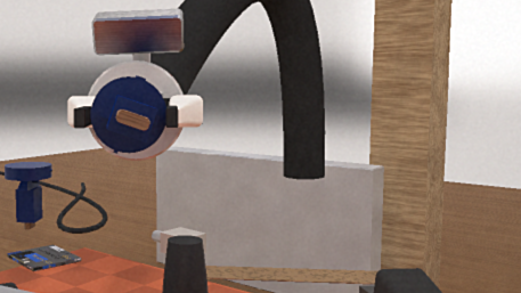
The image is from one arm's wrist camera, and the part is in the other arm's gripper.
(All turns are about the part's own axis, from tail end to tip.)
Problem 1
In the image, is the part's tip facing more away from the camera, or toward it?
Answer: toward
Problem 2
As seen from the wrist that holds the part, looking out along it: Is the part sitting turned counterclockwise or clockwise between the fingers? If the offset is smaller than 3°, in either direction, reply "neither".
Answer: counterclockwise
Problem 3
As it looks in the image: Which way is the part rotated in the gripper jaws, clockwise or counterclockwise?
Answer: clockwise
